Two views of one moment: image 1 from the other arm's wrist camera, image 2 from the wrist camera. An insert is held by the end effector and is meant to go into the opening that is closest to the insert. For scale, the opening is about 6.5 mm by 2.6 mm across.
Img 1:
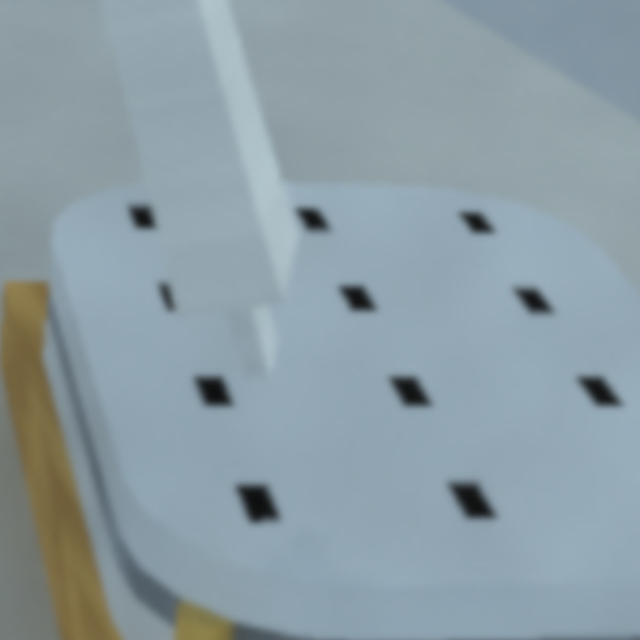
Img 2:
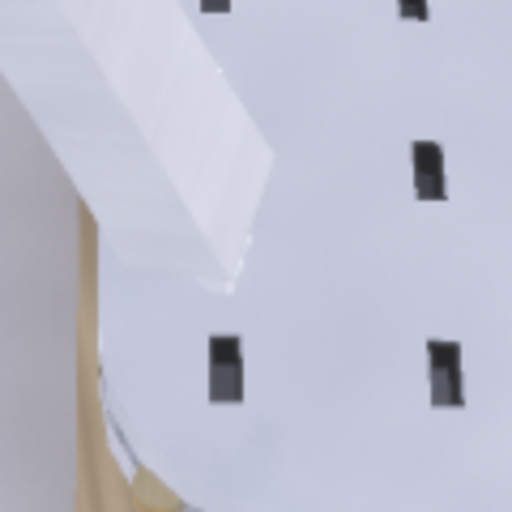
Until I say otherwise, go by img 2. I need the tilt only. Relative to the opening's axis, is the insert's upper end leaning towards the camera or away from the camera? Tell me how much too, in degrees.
3 degrees towards
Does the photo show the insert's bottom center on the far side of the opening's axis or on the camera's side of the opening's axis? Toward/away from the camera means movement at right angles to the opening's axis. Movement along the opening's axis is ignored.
Far side
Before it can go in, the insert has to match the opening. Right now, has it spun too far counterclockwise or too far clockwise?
clockwise
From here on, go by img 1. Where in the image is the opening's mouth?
(258, 502)
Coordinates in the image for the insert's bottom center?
(261, 360)
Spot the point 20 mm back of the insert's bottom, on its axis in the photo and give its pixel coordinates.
(206, 154)
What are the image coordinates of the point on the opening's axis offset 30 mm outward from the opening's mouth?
(293, 176)
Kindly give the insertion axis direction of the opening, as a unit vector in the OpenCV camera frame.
[-0.10, 0.94, 0.32]
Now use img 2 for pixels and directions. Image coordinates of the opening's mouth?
(225, 368)
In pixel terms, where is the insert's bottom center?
(230, 262)
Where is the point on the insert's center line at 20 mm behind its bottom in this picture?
(151, 133)
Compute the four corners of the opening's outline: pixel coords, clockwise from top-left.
(209, 336), (239, 336), (241, 401), (211, 400)
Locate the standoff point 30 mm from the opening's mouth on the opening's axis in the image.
(246, 176)
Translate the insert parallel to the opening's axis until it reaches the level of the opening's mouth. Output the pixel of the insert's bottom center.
(223, 330)
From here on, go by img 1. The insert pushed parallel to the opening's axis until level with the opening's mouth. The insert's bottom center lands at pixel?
(248, 481)
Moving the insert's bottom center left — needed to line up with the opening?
No
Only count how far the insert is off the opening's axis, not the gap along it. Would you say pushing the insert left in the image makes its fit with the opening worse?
Yes
